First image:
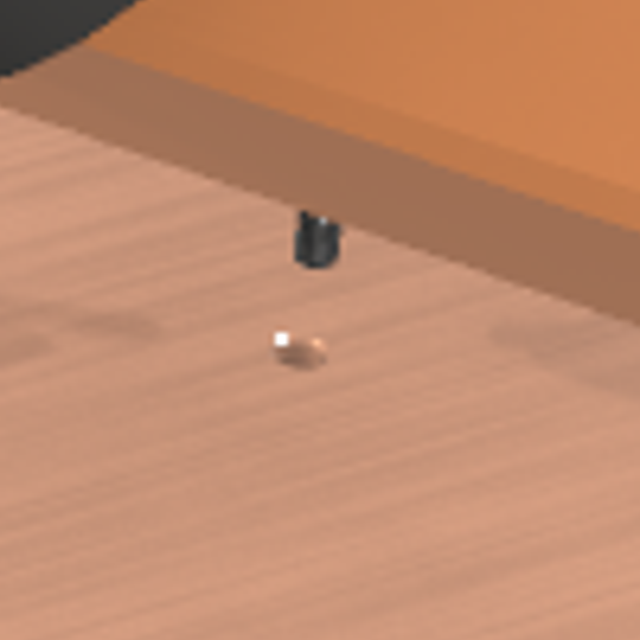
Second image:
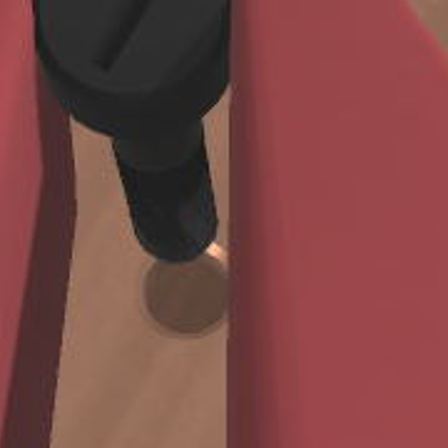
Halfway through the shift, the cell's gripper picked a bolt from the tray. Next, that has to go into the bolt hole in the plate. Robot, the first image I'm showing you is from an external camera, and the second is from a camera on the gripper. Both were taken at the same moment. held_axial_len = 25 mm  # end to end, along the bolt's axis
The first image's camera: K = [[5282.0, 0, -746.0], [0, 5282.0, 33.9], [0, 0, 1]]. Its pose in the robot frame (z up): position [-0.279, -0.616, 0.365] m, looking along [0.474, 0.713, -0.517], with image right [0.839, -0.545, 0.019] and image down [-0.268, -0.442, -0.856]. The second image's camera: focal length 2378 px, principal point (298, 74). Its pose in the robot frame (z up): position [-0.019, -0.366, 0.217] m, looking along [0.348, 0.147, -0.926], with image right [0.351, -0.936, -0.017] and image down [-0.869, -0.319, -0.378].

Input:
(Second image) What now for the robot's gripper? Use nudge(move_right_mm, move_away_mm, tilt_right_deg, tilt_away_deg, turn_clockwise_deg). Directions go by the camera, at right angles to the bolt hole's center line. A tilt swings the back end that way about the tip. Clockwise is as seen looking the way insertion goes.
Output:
nudge(-0.1, 0.0, 0, 0, 0)
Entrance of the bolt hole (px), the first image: (300, 351)
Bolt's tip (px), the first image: (314, 258)
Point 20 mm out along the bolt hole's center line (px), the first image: (328, 160)
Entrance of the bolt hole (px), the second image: (186, 287)
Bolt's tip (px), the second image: (176, 225)
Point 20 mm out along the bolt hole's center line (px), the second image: (158, 150)
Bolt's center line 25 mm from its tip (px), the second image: (131, 9)
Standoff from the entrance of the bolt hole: 9.9 mm
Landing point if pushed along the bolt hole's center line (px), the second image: (188, 287)
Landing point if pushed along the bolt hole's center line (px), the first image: (301, 351)
